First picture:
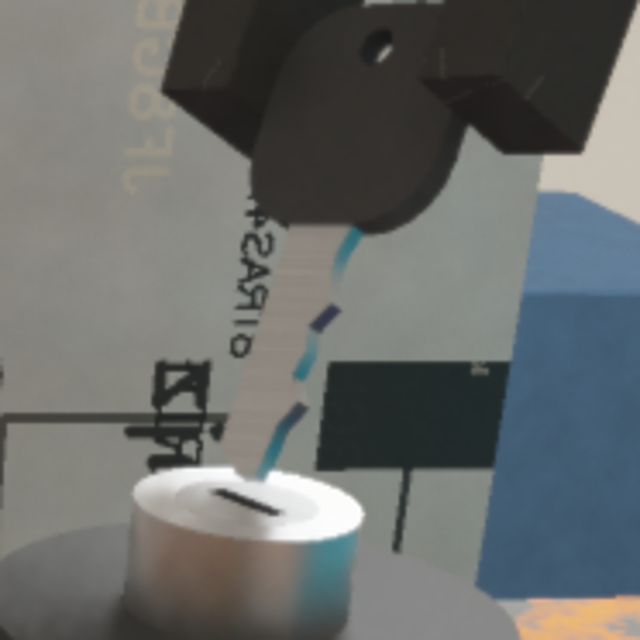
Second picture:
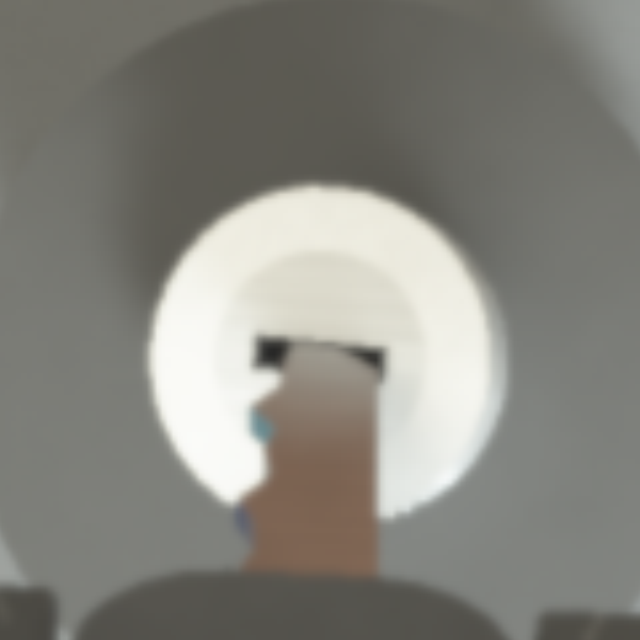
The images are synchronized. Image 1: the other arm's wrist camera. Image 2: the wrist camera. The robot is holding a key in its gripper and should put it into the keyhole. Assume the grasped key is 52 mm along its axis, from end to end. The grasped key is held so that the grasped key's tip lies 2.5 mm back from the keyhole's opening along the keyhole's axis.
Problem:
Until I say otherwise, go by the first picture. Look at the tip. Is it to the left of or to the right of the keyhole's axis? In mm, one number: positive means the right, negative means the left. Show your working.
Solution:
Tip at [250, 478], keyhole at [247, 502]
Gap along the axis ≈ 2.5 mm
Pushed straight in, it lands at [247, 502]
Its miss has a component of 0.0 px to the left
Scale that way ≈ 9.78 px/mm
Offset = 0.0 / 9.78 = 0.0 mm
Answer: 0.0
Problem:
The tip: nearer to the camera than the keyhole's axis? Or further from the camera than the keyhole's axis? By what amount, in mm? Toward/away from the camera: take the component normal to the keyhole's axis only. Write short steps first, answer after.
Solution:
Tip at [250, 478], keyhole at [247, 502]
Gap along the axis ≈ 2.5 mm
Pushed straight in, it lands at [247, 502]
Its miss has a component of 0.0 px further from the camera
Scale that way ≈ 2.97 px/mm
Offset = 0.0 / 2.97 = 0.0 mm
Answer: 0.0 mm
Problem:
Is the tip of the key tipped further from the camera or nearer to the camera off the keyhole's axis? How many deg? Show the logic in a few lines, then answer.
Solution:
If it were straight, the key would be seen about 73° from end-on
It's seen about 103° from end-on
Its tail end leans 103 - 73 = 30° further from the camera, so its tip points nearer to the camera
Answer: 30° nearer
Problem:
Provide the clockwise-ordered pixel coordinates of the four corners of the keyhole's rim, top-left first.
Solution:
[206, 491], [223, 488], [288, 513], [272, 517]
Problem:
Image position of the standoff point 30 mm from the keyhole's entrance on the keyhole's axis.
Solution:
[281, 208]
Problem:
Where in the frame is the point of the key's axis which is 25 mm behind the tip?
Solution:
[322, 250]
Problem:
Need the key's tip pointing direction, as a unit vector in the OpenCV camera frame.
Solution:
[-0.30, 0.95, -0.07]
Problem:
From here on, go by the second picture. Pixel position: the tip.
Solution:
[312, 358]
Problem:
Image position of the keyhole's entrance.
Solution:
[319, 358]
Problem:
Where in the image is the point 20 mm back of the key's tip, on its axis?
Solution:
[303, 523]
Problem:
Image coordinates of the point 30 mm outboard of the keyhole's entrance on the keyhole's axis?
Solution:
[217, 351]
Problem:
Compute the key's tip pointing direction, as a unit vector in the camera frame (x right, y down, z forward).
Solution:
[-0.04, -0.52, 0.85]
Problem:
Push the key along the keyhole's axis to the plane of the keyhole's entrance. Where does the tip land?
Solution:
[319, 358]
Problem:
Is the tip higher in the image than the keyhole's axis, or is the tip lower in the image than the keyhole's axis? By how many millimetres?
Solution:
0.0 mm
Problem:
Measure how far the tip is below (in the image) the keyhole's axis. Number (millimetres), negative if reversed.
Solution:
0.0
